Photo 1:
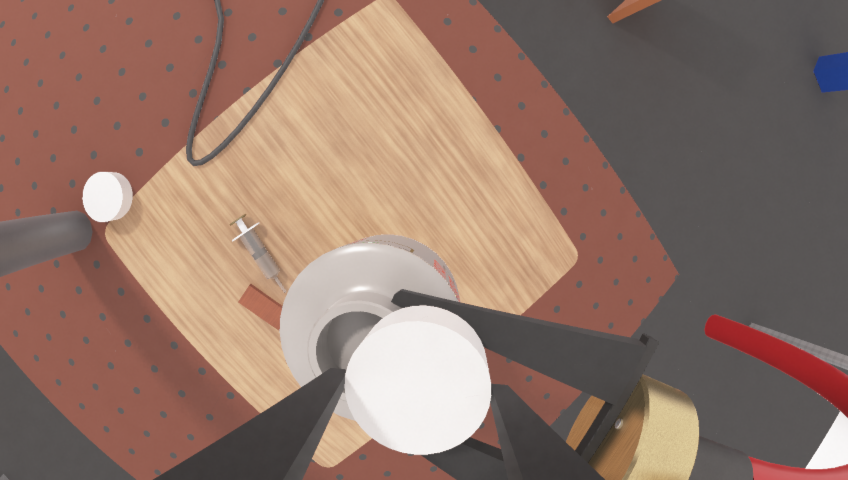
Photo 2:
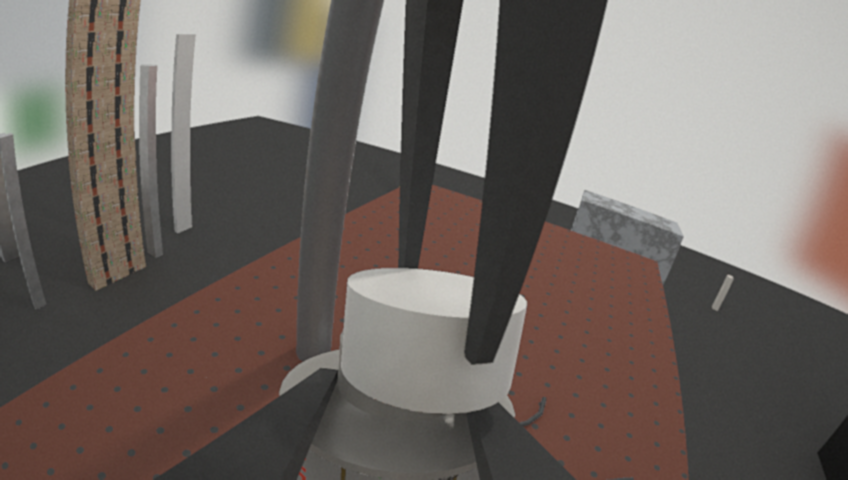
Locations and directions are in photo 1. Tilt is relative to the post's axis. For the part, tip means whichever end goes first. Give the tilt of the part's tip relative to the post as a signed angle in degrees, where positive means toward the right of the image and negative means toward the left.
+3°

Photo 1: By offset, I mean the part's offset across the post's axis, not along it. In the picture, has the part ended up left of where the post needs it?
No

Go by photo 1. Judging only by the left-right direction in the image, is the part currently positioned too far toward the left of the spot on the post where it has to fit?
No
